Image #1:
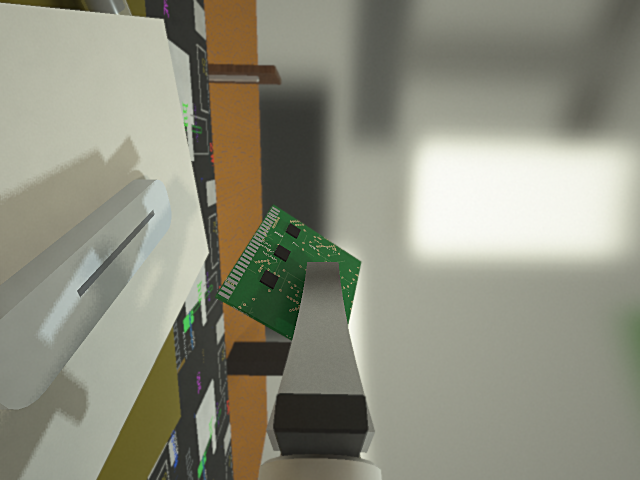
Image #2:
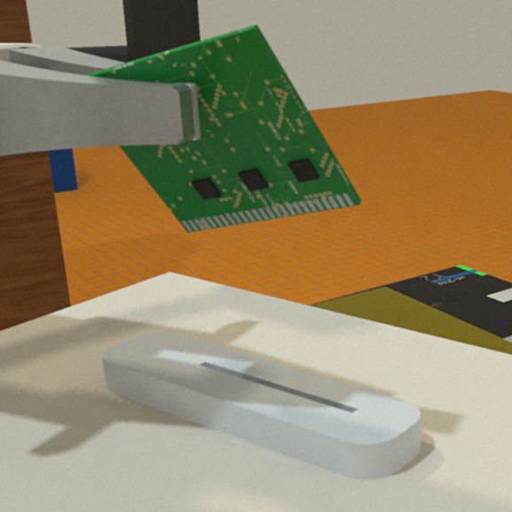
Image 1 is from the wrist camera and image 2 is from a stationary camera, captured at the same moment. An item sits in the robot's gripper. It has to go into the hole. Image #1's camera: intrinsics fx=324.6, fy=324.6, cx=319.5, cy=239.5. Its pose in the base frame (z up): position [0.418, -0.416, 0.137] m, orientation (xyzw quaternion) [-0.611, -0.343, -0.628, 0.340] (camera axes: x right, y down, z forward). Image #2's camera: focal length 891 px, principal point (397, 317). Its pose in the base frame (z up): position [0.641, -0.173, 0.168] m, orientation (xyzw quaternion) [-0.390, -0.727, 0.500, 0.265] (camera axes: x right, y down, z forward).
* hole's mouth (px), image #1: (123, 245)
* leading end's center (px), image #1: (248, 243)
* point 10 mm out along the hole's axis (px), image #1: (151, 245)
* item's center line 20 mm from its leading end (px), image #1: (294, 271)
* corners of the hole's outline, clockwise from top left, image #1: (153, 209), (154, 214), (80, 297), (76, 290)
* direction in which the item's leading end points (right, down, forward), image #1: [-0.83, -0.53, -0.18]
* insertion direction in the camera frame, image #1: [-1.00, -0.02, -0.02]
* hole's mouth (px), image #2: (274, 385)
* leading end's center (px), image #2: (270, 217)
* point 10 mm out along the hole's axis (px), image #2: (271, 350)
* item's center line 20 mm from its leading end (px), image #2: (226, 154)
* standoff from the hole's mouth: 44.9 mm
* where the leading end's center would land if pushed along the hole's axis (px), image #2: (280, 386)
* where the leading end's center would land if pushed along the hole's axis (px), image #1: (124, 241)
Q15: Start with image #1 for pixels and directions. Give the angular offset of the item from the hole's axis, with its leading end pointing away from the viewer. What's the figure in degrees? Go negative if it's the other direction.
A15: -12
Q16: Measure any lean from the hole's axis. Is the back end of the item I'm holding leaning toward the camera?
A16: No.
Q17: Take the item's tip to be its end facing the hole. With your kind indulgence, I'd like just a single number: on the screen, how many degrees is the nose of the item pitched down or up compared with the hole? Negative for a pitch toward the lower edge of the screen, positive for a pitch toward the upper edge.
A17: +31°
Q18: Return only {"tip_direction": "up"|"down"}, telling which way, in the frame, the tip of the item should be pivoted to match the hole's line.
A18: {"tip_direction": "down"}
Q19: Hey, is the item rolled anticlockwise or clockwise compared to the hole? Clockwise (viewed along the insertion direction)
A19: anticlockwise
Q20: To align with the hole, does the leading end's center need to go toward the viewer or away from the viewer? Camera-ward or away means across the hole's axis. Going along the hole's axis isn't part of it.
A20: toward
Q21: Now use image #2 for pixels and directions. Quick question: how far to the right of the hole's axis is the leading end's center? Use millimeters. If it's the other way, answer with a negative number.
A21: 1.6
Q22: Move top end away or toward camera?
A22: away
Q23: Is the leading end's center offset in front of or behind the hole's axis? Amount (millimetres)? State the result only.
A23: in front, 0.5 mm
